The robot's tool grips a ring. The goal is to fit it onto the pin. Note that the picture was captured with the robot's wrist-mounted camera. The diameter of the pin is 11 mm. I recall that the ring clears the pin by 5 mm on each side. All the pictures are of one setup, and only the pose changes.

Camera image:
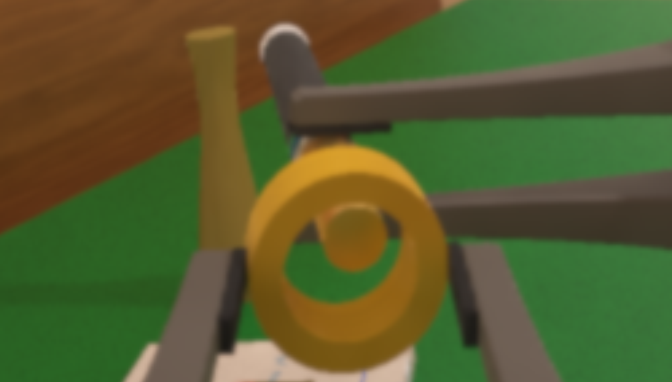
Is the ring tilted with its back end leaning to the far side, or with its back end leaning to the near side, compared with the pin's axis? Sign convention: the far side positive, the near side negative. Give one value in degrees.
0

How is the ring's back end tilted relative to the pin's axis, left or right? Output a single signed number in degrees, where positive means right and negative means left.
0
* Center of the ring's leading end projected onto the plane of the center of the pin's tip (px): (335, 228)
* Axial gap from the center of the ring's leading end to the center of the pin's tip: 4.3 mm

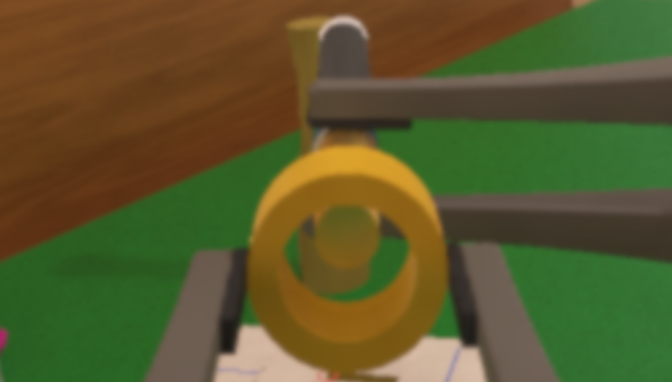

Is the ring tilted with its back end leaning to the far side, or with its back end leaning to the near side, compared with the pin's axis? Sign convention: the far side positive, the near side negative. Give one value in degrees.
0

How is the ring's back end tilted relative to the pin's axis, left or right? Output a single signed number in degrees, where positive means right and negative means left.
0
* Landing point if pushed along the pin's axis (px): (346, 235)
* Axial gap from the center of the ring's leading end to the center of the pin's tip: 1.0 mm

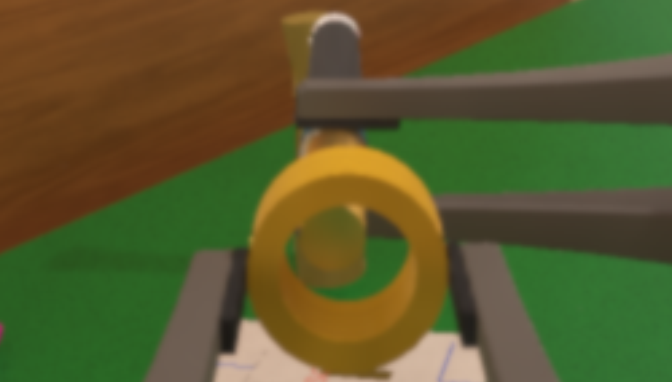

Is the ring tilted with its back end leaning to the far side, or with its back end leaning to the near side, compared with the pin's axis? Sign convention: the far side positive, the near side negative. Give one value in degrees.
0

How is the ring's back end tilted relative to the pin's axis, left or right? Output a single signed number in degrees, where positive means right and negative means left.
0
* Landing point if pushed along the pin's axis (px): (347, 237)
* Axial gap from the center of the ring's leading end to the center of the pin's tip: 0.2 mm

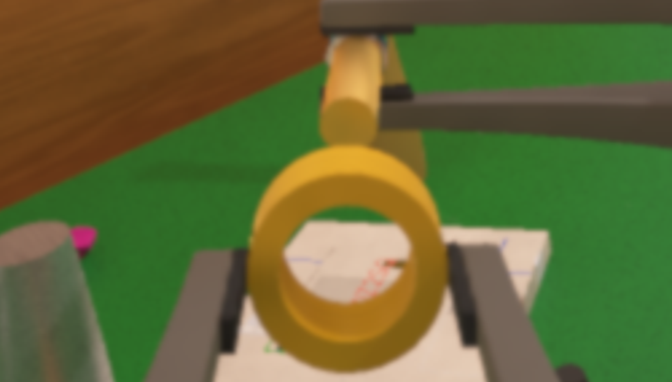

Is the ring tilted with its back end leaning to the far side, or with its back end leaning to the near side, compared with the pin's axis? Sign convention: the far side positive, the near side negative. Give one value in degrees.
-5

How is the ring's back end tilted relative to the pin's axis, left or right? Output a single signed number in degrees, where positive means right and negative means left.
3
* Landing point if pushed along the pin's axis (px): (354, 168)
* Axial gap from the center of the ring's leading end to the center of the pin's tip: 25.2 mm

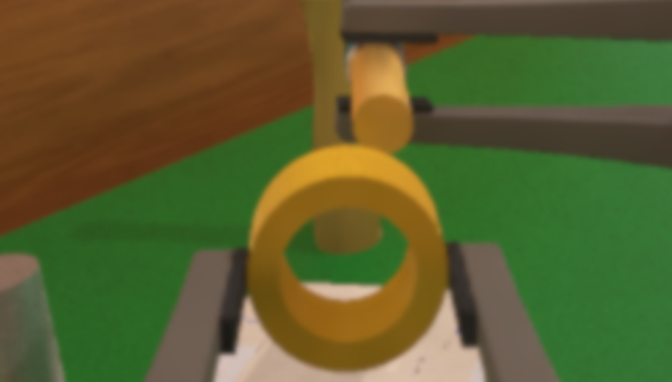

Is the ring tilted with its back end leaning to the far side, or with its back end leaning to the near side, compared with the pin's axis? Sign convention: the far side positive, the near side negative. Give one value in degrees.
2

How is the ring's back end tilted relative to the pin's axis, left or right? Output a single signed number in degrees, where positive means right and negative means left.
1
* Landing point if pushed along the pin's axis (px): (344, 194)
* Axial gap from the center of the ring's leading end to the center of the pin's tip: 17.1 mm

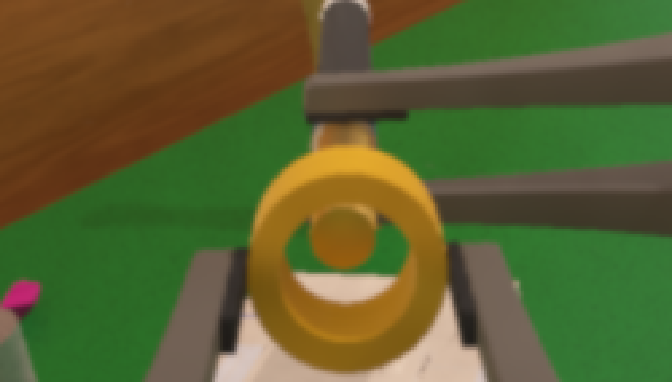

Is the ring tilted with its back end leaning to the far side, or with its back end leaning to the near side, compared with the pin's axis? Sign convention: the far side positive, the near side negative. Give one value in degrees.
-4

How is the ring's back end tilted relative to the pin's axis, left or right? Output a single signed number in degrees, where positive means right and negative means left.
1
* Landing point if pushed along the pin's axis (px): (346, 226)
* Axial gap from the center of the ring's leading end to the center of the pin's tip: 4.0 mm

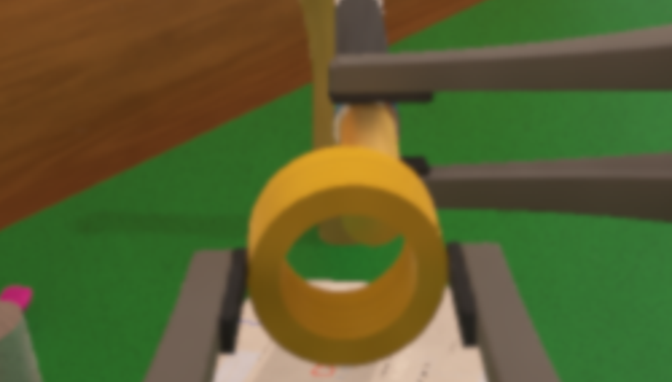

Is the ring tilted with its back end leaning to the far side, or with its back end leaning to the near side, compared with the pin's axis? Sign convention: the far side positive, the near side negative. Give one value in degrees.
6

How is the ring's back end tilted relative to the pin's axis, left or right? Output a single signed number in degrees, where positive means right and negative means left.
4
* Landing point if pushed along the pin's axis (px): (343, 226)
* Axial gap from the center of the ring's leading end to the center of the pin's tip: 2.0 mm

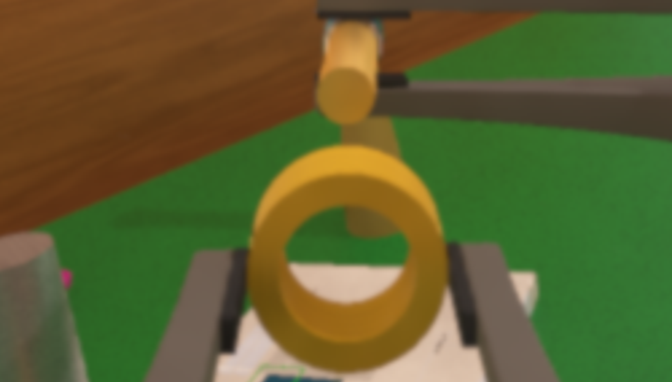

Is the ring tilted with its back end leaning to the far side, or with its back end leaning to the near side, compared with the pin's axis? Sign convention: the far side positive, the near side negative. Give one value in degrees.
-1

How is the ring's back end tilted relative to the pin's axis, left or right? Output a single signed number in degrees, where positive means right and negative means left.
3
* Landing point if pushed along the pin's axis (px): (352, 177)
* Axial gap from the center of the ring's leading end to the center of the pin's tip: 25.2 mm
